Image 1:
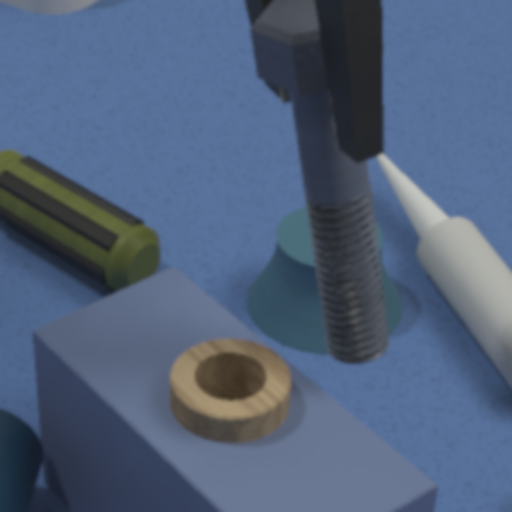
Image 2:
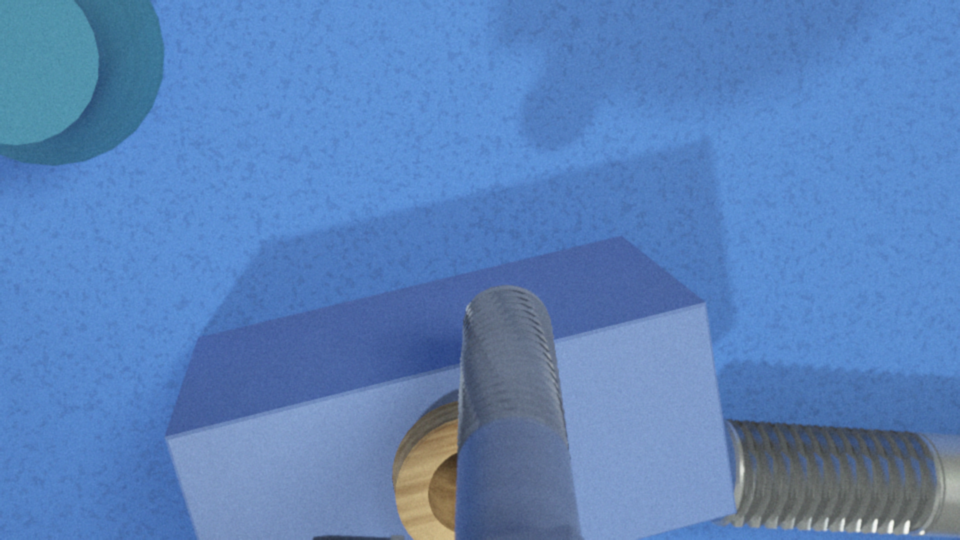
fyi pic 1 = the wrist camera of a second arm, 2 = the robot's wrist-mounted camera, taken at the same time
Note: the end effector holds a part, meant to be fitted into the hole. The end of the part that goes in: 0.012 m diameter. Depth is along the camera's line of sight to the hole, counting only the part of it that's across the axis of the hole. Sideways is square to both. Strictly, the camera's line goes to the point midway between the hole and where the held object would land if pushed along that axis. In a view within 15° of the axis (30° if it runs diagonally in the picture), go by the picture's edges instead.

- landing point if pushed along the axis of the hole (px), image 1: [357, 351]
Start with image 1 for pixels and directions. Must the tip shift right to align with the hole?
no
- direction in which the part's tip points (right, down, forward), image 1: [0.18, 0.81, 0.56]
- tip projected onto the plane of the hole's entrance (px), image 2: [505, 321]
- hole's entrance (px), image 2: [475, 491]
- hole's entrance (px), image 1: [230, 376]
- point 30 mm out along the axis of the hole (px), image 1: [234, 247]
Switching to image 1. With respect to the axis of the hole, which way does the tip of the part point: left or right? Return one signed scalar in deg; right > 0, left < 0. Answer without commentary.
10
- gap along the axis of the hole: 1.2 mm
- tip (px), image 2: [506, 323]
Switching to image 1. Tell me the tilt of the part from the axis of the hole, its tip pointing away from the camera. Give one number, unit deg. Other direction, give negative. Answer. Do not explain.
-4
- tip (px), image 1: [358, 347]
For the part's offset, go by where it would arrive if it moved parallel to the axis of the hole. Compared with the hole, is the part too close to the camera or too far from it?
Too far
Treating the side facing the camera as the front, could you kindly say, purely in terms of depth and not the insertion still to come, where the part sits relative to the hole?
Behind it
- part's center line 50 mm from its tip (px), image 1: [327, 112]
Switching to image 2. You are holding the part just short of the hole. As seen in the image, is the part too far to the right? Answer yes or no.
Yes
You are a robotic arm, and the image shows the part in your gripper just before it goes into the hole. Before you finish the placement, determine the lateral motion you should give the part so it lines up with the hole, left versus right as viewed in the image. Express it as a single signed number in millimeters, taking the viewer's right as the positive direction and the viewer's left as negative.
-12.8 mm
